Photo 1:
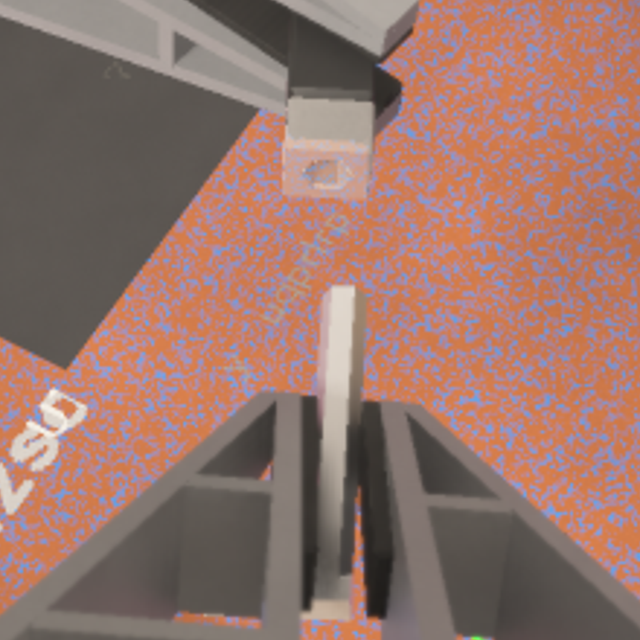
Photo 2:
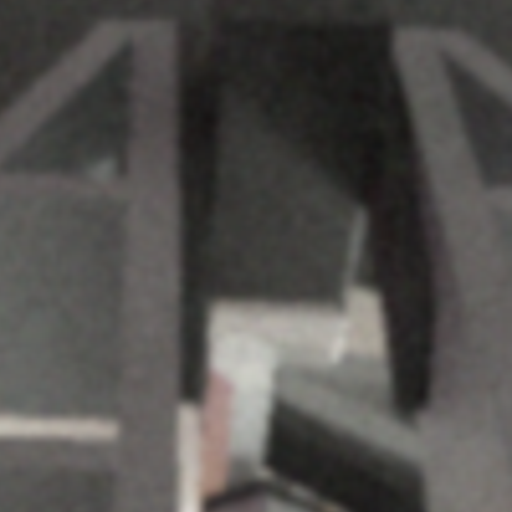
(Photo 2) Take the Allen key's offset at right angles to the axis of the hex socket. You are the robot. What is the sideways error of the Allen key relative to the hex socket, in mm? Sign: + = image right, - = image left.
-1.1 mm

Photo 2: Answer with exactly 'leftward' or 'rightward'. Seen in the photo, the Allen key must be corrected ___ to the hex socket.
rightward

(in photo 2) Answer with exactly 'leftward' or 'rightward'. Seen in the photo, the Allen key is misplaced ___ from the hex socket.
leftward

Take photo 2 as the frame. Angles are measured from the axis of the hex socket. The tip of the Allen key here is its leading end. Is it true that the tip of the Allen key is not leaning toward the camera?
Yes

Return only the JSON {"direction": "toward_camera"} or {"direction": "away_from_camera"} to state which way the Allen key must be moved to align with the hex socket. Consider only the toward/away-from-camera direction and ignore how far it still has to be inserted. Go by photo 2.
{"direction": "toward_camera"}

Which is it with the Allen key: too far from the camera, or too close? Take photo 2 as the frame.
Too far from the camera, 2.2 mm.

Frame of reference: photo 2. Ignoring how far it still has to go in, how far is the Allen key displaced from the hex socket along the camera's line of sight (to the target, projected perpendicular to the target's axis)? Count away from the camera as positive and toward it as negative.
+2.2 mm
